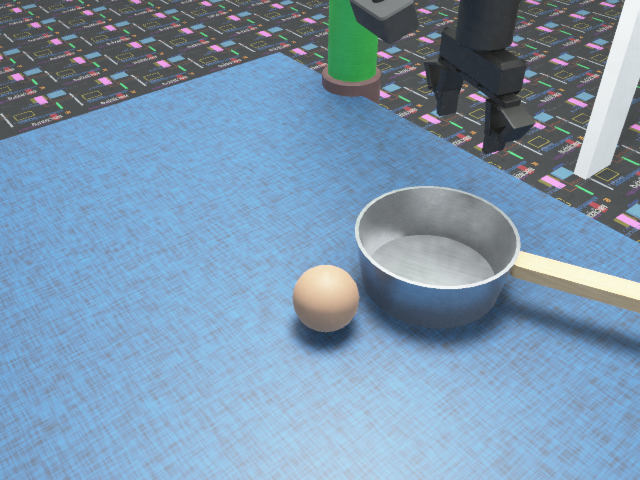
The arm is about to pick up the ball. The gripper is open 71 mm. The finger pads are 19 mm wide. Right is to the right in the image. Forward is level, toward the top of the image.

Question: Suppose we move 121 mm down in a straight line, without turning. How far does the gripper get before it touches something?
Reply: About 105 mm
